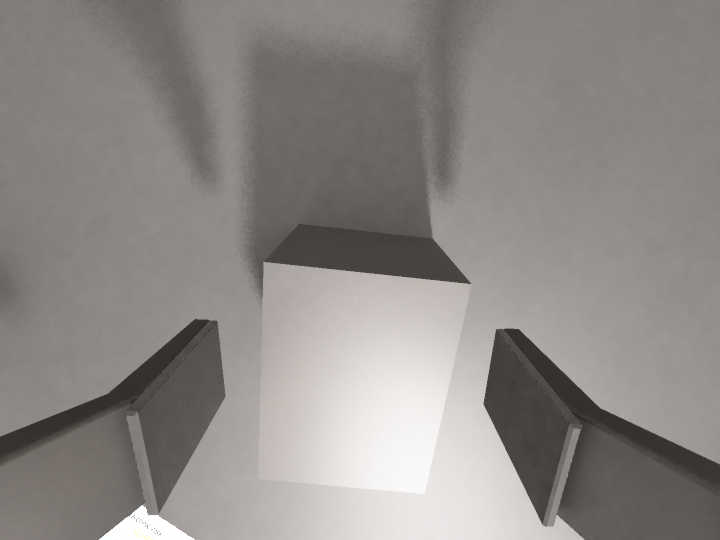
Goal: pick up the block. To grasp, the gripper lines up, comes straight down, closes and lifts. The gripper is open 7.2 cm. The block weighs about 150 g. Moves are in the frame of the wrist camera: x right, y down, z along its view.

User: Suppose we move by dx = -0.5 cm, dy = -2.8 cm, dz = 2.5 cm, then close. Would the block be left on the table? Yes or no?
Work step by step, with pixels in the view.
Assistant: Open fingertips: (235, 259) and (446, 265)
Their height above the table: 1.3 cm
Way in: clear.
The fingers overlap it by 3.5 cm from their tips.
Width at the pads: 4.9 cm
Once gripped, the pads press on it head-on.
Weight: about 150 g
Center of mass: (355, 345), 2.8 cm horizontally from the middle of where it's gripped
The pads can hold that.
Answer: No

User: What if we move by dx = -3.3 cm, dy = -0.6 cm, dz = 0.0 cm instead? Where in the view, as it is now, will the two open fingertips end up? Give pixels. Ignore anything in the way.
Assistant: (99, 336) and (366, 344)

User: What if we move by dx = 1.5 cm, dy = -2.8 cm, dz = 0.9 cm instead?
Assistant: (285, 257) and (528, 264)

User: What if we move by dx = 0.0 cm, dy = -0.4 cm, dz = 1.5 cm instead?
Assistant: (240, 333) and (471, 340)

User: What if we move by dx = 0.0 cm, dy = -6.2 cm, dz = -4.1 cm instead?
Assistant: (114, 22) and (588, 38)

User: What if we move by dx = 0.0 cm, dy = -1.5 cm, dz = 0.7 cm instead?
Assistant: (231, 301) and (480, 309)
